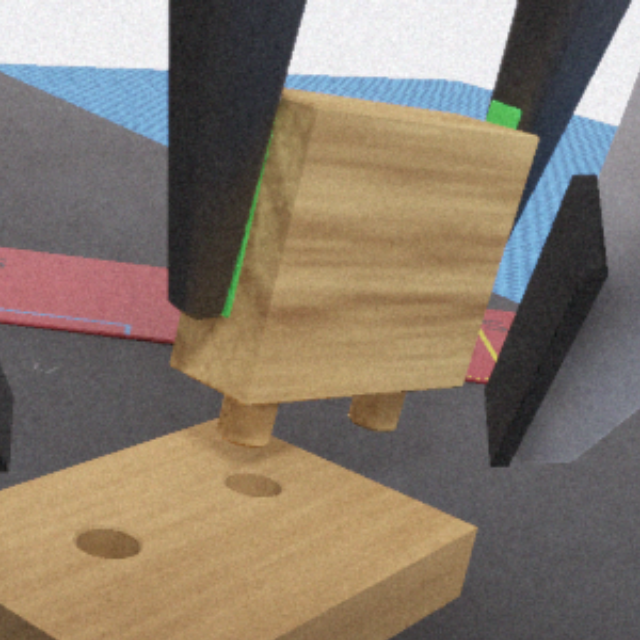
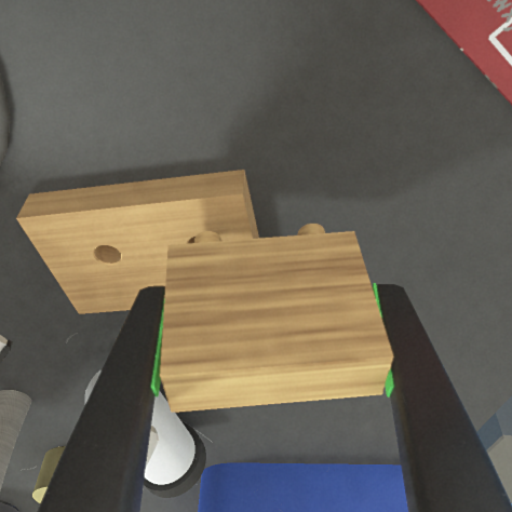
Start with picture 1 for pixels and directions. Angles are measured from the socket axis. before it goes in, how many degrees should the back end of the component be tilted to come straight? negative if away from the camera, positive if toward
+4°
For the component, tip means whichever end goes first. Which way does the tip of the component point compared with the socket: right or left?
Left
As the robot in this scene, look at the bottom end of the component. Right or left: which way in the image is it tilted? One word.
left
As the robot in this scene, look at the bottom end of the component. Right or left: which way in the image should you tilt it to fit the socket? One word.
right
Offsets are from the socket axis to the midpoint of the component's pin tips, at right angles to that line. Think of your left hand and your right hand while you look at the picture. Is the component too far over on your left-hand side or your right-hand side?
It's too far over on the right-hand side.
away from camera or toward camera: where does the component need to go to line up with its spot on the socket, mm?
toward camera, 29 mm
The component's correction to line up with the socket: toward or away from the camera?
Toward
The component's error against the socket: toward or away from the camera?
Away
